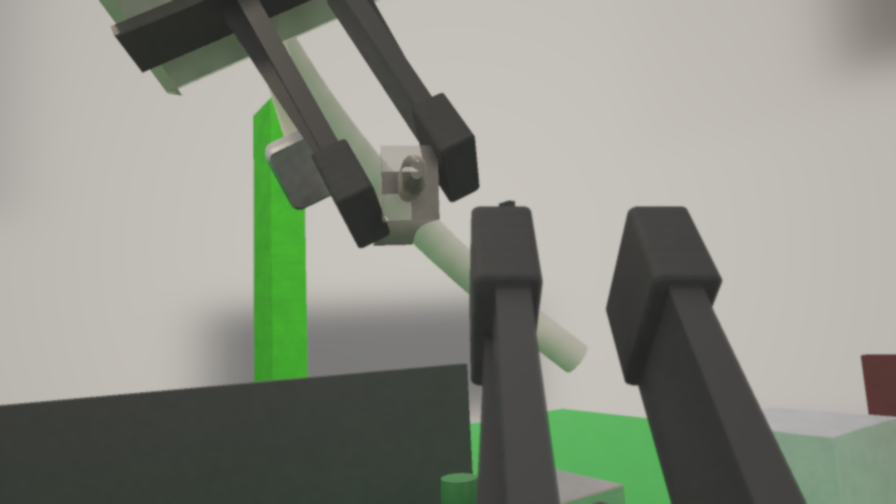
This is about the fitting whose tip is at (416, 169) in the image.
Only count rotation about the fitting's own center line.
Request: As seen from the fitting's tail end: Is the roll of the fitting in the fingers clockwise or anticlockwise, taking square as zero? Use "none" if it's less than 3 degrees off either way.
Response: anticlockwise

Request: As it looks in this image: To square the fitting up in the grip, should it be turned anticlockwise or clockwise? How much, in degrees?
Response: anticlockwise, 26 degrees
